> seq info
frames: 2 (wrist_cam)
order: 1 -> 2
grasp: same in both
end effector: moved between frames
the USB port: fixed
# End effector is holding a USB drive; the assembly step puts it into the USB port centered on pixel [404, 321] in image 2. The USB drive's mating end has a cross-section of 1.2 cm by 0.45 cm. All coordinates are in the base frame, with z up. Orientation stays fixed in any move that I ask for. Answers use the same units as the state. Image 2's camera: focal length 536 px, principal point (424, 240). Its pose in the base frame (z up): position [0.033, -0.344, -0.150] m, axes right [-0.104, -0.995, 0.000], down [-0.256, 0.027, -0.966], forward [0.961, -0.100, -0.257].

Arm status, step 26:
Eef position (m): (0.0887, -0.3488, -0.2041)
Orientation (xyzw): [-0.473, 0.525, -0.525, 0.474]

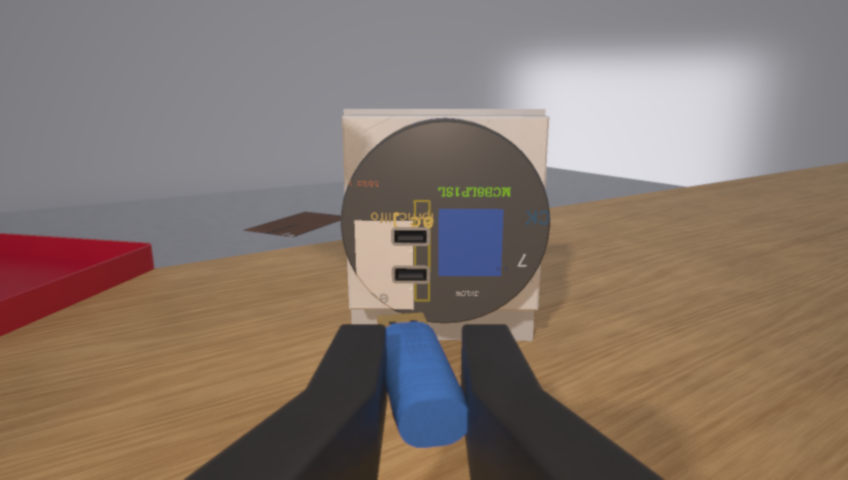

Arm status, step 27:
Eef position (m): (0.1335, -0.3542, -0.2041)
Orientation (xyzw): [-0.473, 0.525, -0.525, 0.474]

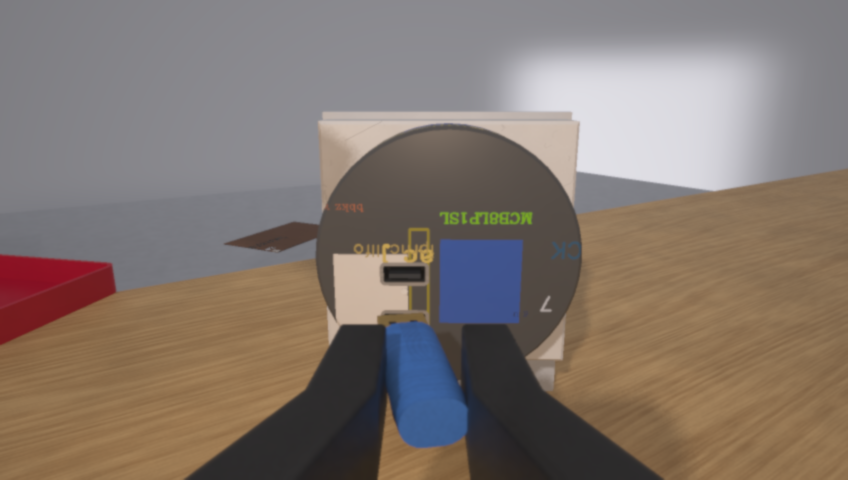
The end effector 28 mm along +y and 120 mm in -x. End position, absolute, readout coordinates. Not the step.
(0.0135, -0.3262, -0.2041)
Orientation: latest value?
[-0.473, 0.525, -0.525, 0.474]
